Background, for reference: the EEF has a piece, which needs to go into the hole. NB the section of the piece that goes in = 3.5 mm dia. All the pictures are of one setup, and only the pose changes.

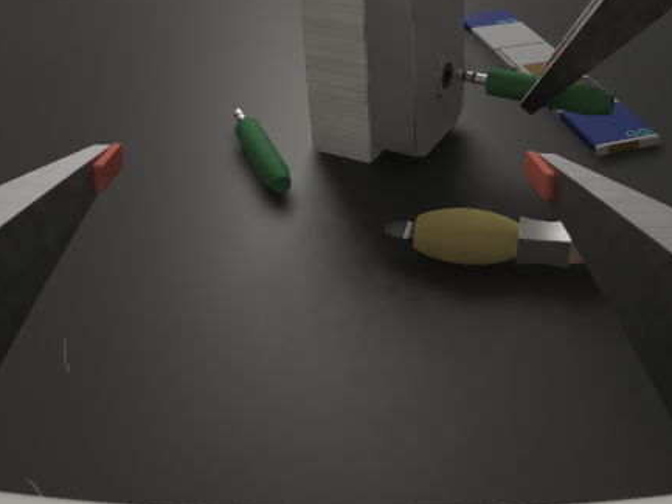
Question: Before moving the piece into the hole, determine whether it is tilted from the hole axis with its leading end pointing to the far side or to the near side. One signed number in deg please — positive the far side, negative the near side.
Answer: 6
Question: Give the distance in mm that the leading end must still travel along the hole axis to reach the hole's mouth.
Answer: 1.3 mm

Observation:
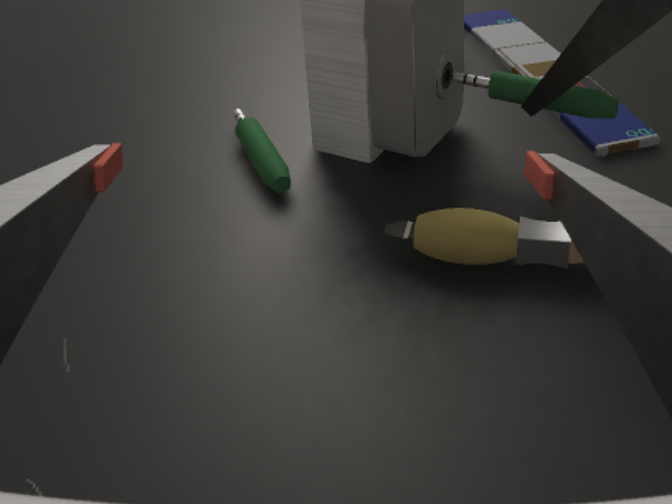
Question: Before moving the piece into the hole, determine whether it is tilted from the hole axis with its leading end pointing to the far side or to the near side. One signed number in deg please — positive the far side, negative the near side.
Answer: 0
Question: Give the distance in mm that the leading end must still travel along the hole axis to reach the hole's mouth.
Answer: 2.2 mm
